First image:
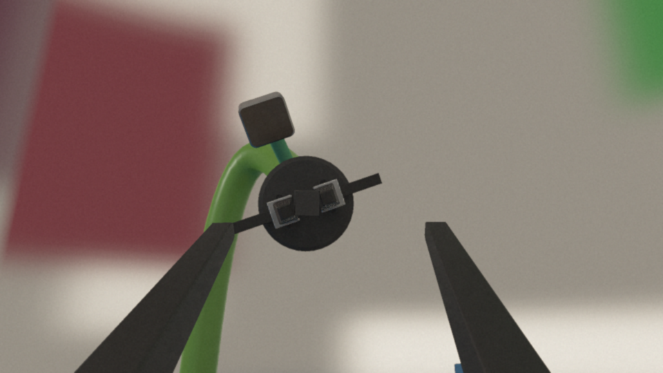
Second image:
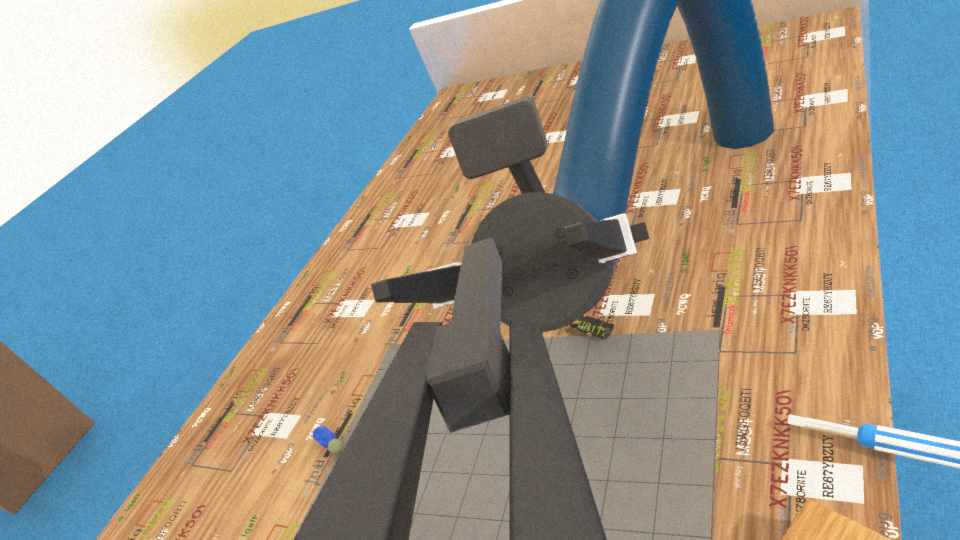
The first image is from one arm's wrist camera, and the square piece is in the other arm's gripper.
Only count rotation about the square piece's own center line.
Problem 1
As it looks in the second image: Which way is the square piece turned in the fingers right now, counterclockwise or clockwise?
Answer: Counterclockwise

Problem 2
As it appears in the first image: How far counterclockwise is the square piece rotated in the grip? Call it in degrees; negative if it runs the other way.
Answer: -20
